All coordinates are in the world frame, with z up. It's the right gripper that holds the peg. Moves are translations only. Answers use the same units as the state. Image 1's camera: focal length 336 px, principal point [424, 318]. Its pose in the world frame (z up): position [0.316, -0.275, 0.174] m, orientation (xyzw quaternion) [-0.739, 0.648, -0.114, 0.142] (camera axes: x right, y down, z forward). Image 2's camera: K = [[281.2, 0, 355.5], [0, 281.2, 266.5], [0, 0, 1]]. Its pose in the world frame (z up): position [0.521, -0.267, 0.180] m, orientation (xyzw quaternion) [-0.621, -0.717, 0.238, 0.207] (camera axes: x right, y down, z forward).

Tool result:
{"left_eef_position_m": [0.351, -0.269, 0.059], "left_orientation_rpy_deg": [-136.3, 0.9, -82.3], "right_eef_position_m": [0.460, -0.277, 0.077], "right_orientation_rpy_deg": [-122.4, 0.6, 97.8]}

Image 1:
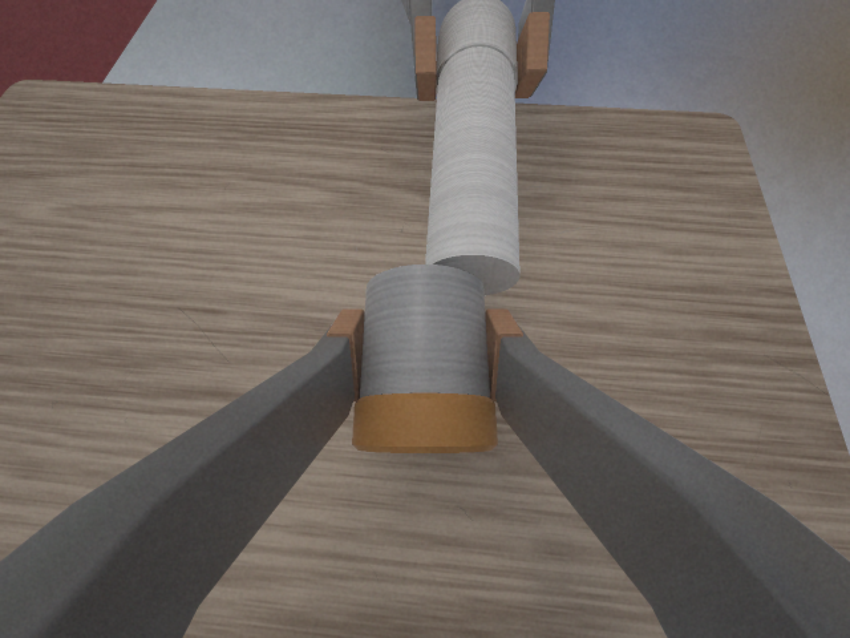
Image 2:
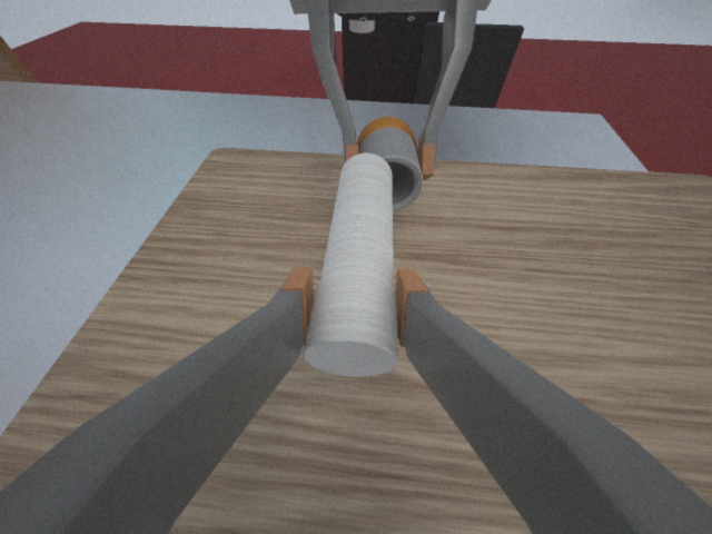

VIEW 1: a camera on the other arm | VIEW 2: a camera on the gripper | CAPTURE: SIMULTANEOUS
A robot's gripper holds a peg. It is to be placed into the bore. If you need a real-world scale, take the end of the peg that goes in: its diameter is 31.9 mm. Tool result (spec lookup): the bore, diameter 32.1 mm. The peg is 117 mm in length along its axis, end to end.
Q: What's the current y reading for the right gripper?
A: -0.277 m
